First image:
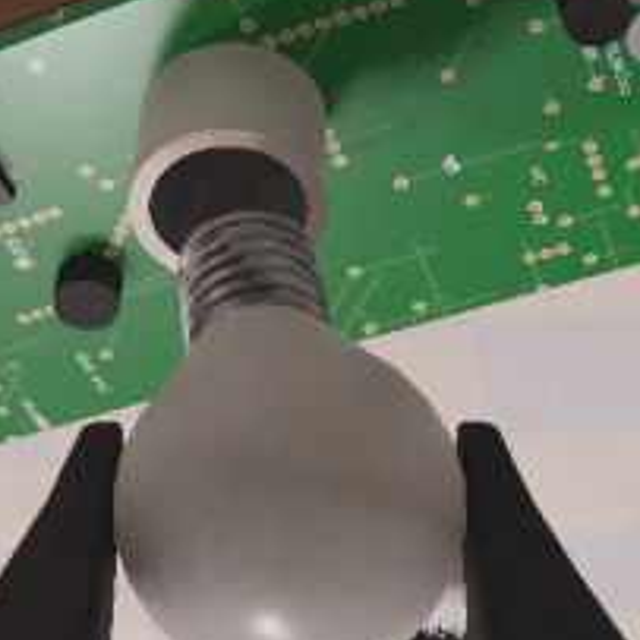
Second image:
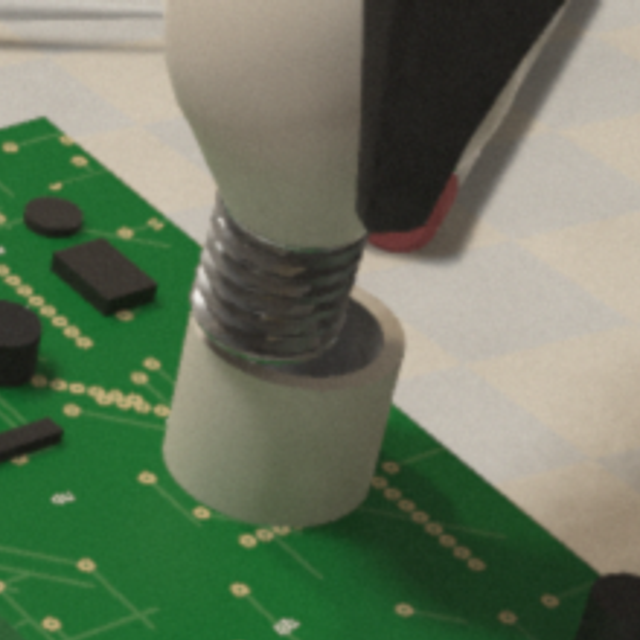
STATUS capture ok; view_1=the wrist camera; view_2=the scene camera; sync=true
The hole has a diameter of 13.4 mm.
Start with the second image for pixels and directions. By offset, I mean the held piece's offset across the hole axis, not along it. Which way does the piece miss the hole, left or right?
left
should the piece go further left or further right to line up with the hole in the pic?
further right
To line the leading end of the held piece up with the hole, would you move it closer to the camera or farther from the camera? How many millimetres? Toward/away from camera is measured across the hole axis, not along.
3 mm farther
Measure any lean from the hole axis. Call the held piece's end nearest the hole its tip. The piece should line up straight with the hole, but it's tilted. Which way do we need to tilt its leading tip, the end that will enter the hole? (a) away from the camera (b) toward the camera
b
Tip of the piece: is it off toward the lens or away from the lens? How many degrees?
Away from the lens, 8°
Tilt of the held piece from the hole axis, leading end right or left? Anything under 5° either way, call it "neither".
neither
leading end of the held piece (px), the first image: (245, 260)
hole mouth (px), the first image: (228, 210)
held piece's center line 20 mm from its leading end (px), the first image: (276, 437)
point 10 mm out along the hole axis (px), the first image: (224, 289)
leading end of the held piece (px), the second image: (265, 315)
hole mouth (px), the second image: (298, 326)
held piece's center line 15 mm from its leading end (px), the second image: (308, 161)
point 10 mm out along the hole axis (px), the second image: (324, 215)
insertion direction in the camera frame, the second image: [-0.10, 0.72, 0.69]
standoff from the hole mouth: 2 mm
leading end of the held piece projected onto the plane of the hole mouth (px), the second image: (259, 339)
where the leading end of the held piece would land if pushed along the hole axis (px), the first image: (246, 243)
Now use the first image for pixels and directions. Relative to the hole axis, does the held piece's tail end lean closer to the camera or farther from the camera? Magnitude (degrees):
1° farther
